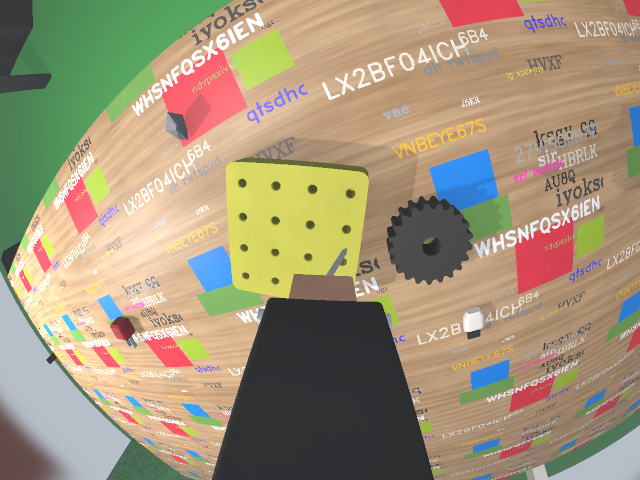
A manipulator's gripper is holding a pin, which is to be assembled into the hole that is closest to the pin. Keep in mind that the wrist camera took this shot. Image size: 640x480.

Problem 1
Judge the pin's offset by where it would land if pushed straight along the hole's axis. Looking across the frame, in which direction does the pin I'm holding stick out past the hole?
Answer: To the right.
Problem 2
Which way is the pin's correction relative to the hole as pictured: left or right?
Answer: Left
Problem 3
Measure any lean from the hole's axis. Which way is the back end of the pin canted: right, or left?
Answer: It's canted left.
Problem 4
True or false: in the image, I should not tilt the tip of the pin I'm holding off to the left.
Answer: False
